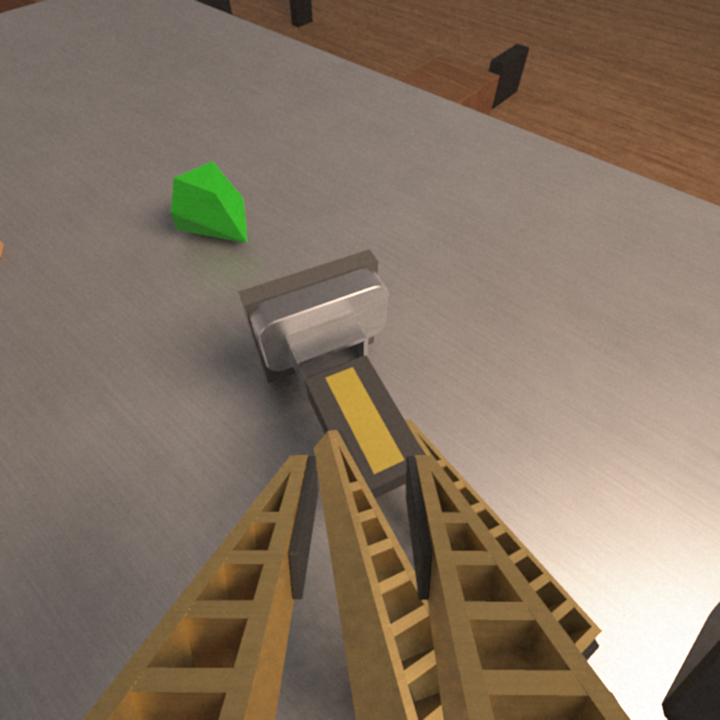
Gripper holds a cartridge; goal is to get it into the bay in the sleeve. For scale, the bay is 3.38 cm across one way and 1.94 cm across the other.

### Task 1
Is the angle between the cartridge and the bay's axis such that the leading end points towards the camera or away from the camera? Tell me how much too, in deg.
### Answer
0°
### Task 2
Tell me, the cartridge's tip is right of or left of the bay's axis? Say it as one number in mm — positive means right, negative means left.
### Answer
-2.5
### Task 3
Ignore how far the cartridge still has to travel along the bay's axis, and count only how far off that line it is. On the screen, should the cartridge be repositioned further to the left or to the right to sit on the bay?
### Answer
It should be repositioned further to the right.
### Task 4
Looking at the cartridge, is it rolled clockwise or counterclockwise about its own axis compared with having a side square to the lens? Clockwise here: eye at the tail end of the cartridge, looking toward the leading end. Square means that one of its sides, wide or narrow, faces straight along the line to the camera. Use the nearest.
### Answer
Clockwise
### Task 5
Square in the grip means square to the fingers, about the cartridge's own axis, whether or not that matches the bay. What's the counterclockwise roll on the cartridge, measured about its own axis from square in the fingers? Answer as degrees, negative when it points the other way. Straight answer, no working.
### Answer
32
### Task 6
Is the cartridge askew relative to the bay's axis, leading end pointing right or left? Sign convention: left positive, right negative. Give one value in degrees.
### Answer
0
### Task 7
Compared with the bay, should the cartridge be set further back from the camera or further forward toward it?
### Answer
Further back
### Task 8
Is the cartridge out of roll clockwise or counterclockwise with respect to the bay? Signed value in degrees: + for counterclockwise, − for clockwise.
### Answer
0
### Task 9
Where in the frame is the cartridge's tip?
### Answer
[335, 374]
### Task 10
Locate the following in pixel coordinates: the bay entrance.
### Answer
[334, 362]
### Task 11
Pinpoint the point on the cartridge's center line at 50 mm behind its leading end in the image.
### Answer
[380, 459]
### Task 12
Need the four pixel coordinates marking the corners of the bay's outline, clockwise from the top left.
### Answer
[302, 364], [364, 340], [363, 361], [306, 384]
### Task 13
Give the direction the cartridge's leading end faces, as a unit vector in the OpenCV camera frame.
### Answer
[-0.43, -0.75, 0.51]
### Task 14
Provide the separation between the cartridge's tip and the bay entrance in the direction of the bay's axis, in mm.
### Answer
8.4 mm
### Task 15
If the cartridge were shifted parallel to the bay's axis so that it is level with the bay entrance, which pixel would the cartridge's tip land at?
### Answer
[329, 362]
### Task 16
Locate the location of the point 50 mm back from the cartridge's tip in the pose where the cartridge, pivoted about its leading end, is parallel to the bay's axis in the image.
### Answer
[380, 459]
